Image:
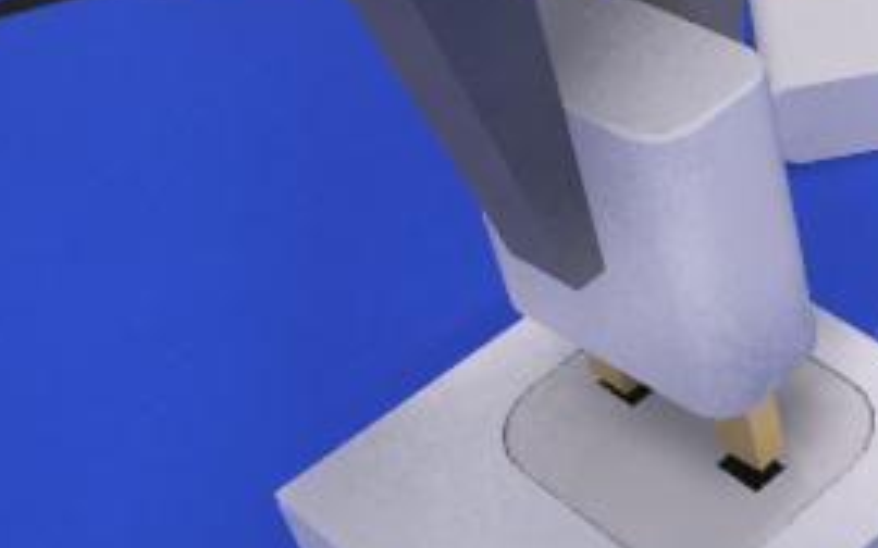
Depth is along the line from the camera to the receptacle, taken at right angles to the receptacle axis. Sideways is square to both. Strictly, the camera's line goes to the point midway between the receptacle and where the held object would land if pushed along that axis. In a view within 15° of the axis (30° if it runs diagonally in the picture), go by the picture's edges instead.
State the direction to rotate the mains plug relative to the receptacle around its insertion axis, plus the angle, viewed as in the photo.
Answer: clockwise, 3.8°

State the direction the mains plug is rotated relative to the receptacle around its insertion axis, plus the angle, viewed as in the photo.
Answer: counterclockwise, 3.8°
